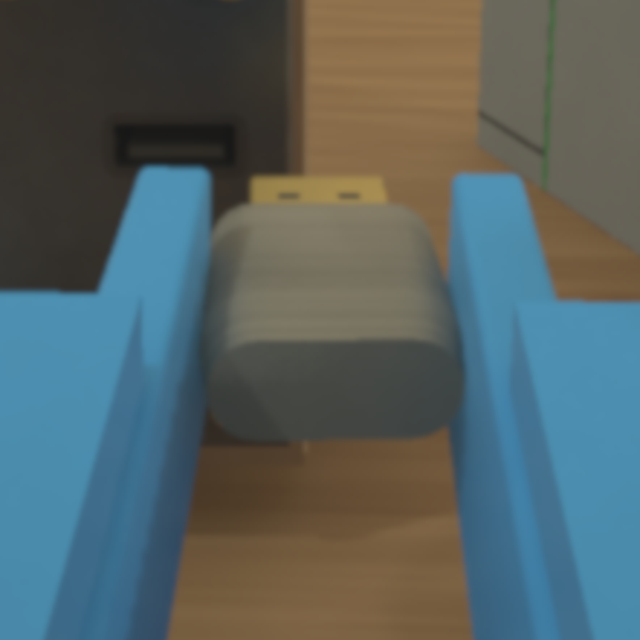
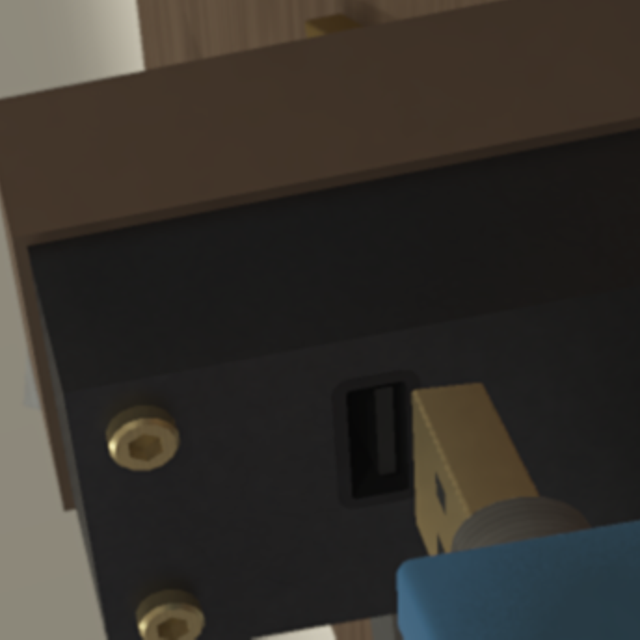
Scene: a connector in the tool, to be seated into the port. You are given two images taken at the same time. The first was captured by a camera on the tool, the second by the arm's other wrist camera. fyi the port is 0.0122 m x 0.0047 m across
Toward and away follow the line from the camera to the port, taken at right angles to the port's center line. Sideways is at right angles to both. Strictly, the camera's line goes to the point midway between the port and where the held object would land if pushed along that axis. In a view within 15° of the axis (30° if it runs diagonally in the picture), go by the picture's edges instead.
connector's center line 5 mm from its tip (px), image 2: (474, 512)
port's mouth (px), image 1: (175, 145)
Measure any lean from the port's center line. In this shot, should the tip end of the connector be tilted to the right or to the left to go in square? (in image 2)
It should be tilted to the left.
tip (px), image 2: (447, 453)
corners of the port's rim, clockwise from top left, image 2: (345, 390), (405, 379), (409, 489), (352, 499)
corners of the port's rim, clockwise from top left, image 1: (113, 123), (235, 124), (236, 167), (114, 167)
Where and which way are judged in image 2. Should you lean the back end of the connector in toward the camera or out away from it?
away
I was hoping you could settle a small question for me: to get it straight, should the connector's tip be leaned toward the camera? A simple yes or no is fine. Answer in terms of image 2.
Yes
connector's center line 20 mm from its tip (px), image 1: (324, 280)
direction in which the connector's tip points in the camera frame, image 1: [-0.08, -0.20, 0.98]
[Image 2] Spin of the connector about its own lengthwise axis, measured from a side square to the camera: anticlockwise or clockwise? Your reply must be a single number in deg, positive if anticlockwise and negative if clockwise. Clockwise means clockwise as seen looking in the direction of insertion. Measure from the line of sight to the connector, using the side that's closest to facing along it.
-17
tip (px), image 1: (316, 200)
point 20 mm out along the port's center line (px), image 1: (150, 227)
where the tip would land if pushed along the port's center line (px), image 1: (319, 143)
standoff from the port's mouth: 14 mm
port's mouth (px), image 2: (378, 441)
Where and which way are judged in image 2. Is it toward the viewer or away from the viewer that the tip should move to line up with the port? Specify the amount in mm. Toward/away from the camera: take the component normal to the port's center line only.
14 mm away
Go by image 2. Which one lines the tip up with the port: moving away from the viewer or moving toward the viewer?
away
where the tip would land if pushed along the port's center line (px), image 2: (367, 305)
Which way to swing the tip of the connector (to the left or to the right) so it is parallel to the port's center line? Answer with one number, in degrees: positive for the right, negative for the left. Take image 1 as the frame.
+2
